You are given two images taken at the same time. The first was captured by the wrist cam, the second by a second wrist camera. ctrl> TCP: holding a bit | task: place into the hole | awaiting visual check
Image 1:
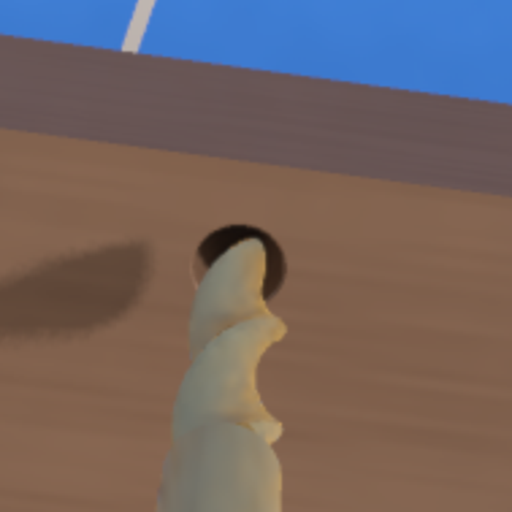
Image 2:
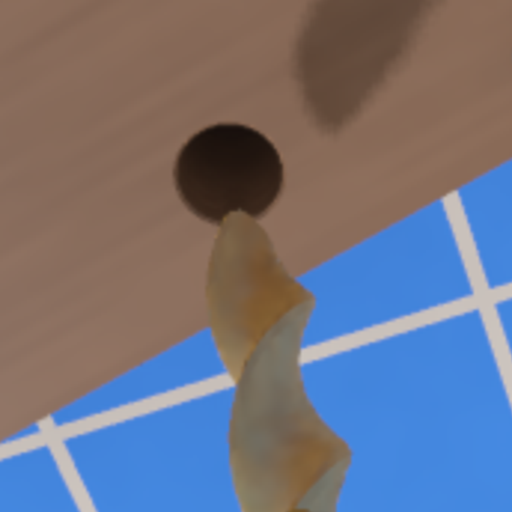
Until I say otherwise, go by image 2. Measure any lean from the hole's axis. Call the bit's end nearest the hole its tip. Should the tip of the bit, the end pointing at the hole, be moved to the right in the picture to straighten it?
Yes
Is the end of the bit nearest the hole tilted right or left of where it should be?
left
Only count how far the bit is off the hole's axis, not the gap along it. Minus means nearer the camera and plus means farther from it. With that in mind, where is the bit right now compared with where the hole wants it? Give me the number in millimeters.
+2.3 mm
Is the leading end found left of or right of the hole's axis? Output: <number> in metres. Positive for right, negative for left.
0.0016
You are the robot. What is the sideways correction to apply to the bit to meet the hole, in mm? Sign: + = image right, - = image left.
-1.6 mm
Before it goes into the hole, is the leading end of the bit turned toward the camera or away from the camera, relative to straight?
toward
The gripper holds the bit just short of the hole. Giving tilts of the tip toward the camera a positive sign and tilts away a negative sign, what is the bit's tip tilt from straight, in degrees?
+3°
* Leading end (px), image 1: (241, 280)
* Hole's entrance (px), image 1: (238, 268)
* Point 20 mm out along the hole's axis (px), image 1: (238, 381)
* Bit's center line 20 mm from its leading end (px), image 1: (232, 376)
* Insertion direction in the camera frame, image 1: [0.02, -0.47, 0.88]
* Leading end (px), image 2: (251, 253)
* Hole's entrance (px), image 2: (229, 174)
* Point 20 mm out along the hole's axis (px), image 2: (227, 299)
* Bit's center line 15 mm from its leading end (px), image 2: (273, 366)
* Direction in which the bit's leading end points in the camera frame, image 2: [-0.13, -0.58, 0.80]
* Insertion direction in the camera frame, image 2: [-0.04, -0.54, 0.84]
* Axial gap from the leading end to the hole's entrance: 0.0083 m
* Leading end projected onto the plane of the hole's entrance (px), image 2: (251, 204)
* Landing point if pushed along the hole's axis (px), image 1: (241, 237)
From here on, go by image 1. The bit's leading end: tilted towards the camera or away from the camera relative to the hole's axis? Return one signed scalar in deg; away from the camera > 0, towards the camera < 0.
6
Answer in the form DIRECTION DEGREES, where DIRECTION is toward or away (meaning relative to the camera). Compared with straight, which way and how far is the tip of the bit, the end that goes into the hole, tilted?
away 6
